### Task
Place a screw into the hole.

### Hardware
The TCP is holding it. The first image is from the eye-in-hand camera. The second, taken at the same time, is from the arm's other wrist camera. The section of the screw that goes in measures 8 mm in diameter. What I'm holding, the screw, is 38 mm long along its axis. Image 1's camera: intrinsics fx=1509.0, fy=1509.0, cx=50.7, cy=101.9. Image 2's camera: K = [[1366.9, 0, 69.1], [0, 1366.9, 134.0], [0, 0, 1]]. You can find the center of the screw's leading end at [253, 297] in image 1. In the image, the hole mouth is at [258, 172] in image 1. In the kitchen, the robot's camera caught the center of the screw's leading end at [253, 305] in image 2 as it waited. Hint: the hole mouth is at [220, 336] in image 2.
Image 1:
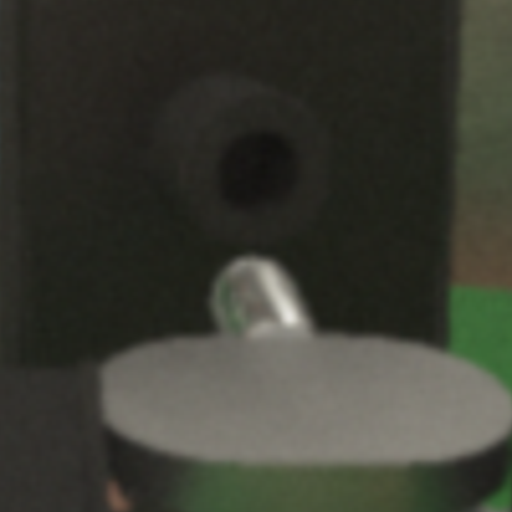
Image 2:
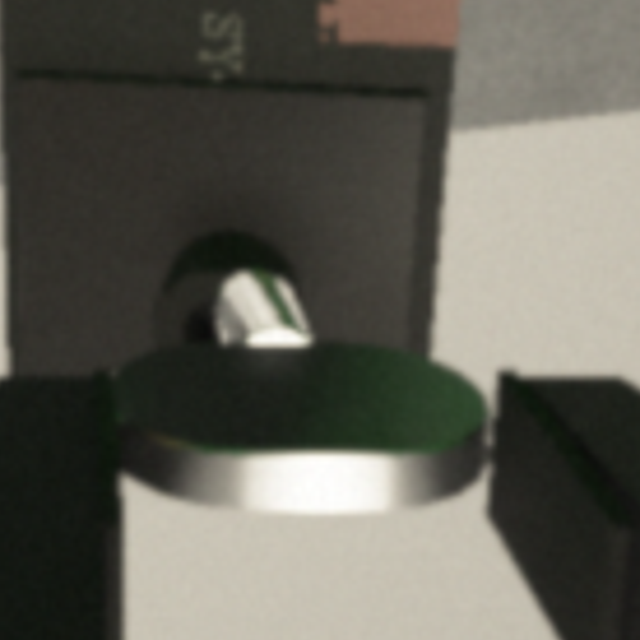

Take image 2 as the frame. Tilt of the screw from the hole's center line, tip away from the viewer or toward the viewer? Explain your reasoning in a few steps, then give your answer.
Tip at [253, 305]
30 mm back along its center line: [300, 436]
If it were straight, that would be at [218, 453]
The difference has a component of 34.4 px toward the viewer
At about 10.55 px/mm, that's 34.4 / 10.55 = 3.3 mm
Its back end leans asin(3.3 / 30) = 6° that way, so its tip points away from the viewer
Answer: away
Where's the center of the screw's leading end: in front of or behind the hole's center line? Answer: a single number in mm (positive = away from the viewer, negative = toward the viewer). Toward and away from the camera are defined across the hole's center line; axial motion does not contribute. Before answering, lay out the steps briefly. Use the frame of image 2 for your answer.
Image 2: tip at [253, 305], hole at [220, 336]
Image 1: tip at [253, 297], hole at [258, 172]
Let g be the gap along the axis, d the offset away from image 2's camera, and s the offset to the right in image 2
s ≈ 2.6 mm
In image 2 it looks -4.0 mm out along the axis: 0.45 g + 0.89 d - 0.02 s = -4.0
In image 1 it looks 5.6 mm out along the axis: 0.41 g - 0.33 d - 0.85 s = 5.6
Solving: g = 11.0 mm, d = -10.0 mm
Answer: -10.0
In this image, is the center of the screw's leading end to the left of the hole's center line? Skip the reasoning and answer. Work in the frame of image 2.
no
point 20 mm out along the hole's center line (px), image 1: [338, 220]
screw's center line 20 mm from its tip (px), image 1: [285, 386]
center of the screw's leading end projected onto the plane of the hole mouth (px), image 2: [263, 263]
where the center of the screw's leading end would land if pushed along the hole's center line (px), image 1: [215, 265]
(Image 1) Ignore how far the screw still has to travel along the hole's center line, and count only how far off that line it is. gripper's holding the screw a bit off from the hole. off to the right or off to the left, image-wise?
to the left
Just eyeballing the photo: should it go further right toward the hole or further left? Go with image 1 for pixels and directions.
It should go further right.
